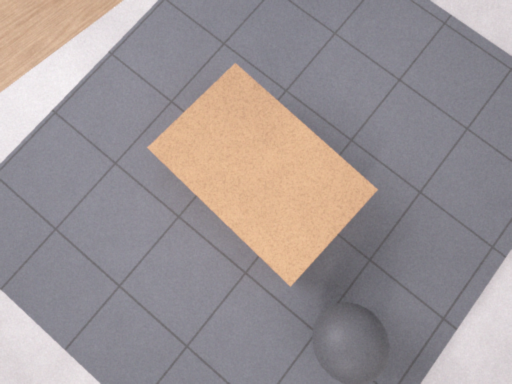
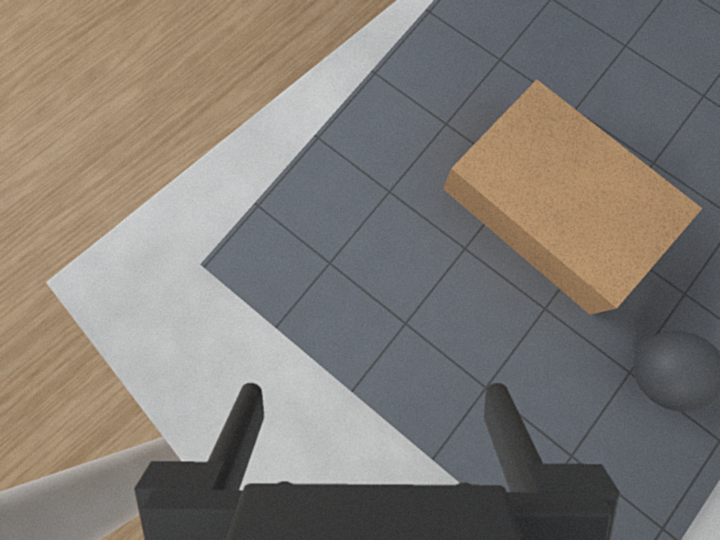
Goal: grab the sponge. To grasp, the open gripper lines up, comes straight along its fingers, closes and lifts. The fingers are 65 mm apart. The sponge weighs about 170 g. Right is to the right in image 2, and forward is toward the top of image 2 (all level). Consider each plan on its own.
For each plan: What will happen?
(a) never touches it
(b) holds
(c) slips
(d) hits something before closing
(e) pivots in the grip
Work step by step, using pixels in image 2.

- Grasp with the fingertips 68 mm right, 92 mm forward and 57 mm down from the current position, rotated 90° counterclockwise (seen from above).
Open fingertips: (519, 113) and (529, 251)
Their height above the table: 58 mm
Way in: clear.
Between the pads: nothing. They close 29 mm short of it.
Answer: a

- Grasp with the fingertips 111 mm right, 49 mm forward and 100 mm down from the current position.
Open fingertips: (524, 290) and (653, 290)
Their height above the table: 16 mm
Way in: clear.
The fingers overlap it by 16 mm from their tips.
They meet a corner or a slope.
That's too steep for friction to hold.
Answer: c
